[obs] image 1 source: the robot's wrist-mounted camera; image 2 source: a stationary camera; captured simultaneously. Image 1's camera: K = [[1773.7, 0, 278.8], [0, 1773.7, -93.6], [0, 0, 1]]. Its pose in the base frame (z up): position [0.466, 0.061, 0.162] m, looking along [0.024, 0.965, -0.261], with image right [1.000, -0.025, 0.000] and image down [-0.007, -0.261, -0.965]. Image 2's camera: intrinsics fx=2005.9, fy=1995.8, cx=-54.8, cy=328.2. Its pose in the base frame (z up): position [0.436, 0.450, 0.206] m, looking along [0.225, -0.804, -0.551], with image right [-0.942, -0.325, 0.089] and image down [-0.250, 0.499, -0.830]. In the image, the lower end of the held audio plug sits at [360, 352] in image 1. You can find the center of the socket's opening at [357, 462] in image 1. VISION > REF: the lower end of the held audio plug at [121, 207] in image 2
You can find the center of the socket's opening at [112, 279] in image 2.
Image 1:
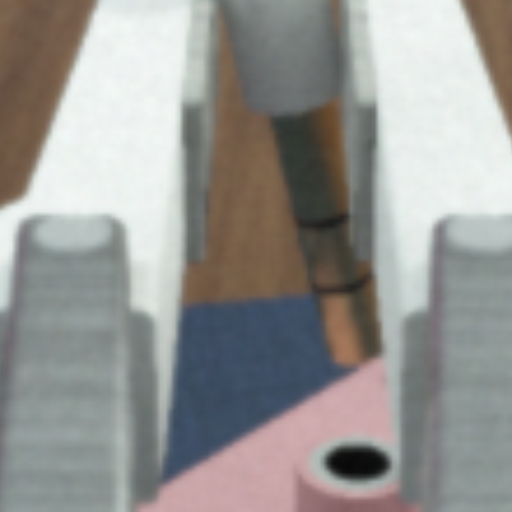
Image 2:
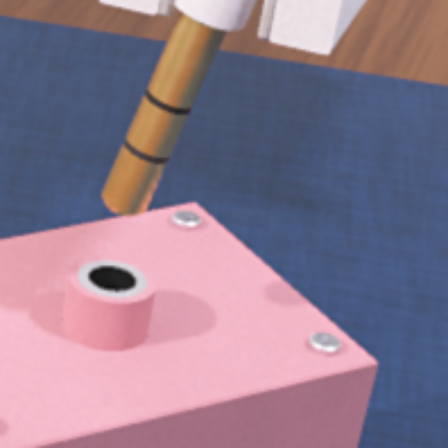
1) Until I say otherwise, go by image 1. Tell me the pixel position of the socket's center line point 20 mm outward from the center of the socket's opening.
[359, 281]

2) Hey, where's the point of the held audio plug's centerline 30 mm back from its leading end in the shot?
[295, 88]

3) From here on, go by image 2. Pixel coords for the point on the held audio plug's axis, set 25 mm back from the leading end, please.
[193, 45]

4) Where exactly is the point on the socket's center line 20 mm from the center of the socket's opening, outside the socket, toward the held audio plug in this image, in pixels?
[132, 151]

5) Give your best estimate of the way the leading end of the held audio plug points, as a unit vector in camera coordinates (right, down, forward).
[-0.32, 0.80, 0.50]

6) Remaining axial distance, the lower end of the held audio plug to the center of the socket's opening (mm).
11.8 mm

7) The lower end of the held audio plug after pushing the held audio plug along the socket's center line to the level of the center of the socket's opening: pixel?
[109, 281]

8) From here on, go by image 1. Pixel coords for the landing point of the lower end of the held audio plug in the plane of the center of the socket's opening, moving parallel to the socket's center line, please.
[358, 457]

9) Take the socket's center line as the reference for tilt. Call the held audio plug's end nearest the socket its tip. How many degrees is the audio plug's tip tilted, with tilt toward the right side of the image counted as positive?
12°

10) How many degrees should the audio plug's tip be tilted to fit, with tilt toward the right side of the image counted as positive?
-12°

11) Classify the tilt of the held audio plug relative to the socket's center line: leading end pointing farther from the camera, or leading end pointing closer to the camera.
Farther

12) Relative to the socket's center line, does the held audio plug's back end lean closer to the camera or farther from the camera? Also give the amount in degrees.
Closer, 7 degrees

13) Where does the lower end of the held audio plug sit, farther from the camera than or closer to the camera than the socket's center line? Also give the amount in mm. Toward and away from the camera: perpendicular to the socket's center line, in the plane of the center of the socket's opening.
Farther, 0.9 mm

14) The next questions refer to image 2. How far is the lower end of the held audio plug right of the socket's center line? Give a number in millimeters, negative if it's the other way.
-0.4

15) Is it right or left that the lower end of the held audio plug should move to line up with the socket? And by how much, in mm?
Right, 0.4 mm
